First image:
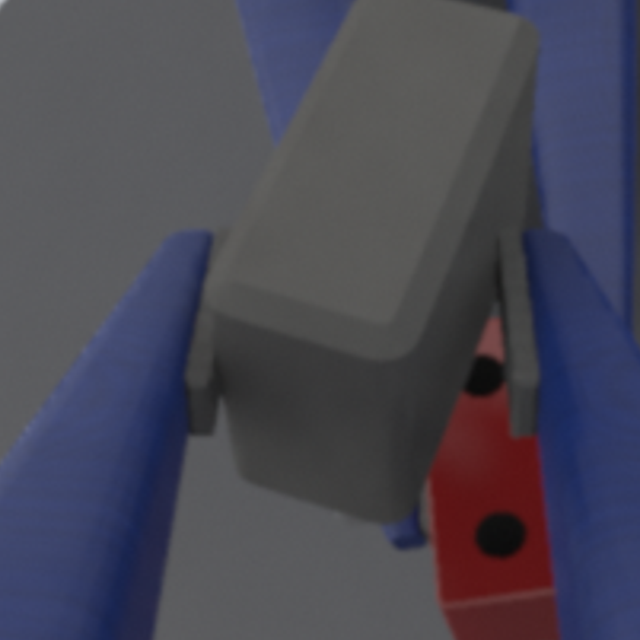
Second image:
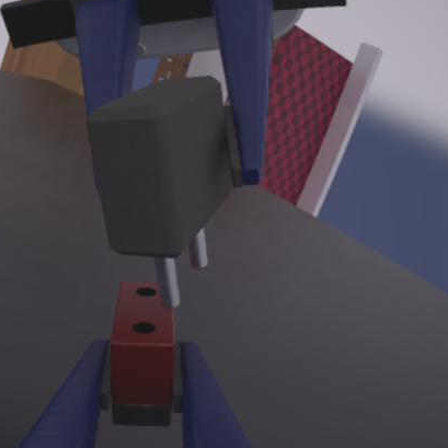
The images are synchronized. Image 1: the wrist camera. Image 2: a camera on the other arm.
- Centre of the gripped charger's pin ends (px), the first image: (387, 432)
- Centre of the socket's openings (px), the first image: (490, 453)
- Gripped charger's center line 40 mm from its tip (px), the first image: (384, 190)
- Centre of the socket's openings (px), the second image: (145, 308)
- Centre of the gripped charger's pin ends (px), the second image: (185, 284)
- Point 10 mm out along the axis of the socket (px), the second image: (145, 271)
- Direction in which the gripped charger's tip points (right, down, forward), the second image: [0.15, 0.90, 0.40]
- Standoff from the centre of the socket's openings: 7.3 mm
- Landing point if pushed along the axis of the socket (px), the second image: (184, 310)
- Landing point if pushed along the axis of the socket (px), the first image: (399, 461)
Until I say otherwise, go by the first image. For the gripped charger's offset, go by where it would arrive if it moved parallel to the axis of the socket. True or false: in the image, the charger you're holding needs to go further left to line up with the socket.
False
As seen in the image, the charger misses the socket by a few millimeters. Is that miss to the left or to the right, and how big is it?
To the left, 9.4 mm
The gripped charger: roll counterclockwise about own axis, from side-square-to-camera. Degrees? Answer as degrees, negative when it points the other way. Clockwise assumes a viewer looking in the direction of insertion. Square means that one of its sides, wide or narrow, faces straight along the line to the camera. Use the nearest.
-20
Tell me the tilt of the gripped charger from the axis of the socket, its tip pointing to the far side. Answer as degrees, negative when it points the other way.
-2
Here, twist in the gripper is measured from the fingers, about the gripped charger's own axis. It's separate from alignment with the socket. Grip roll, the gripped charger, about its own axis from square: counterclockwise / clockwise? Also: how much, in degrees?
Clockwise, 19°
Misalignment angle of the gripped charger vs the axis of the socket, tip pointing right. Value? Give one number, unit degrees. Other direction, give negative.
-10
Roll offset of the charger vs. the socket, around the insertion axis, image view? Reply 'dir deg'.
cw 23
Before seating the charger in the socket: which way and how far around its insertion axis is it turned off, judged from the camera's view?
clockwise 23°
